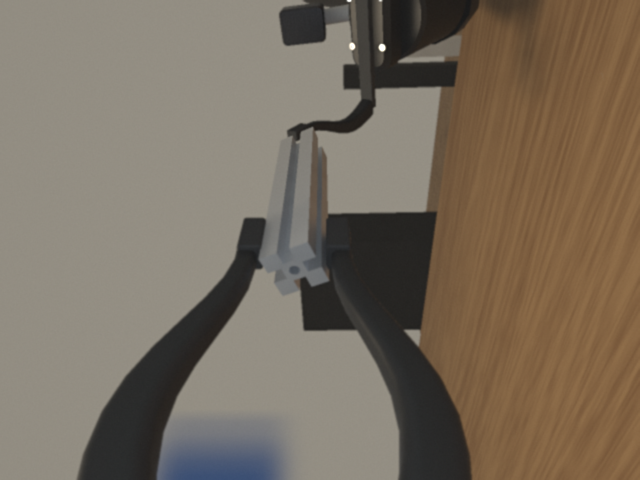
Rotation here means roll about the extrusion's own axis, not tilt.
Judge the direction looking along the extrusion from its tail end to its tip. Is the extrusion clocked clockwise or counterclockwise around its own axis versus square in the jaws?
Counterclockwise
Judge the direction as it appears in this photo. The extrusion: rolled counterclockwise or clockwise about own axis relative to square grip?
Counterclockwise
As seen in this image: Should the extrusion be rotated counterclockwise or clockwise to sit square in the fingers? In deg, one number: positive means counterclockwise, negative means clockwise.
-23
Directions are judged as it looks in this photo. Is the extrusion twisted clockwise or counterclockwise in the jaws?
Counterclockwise
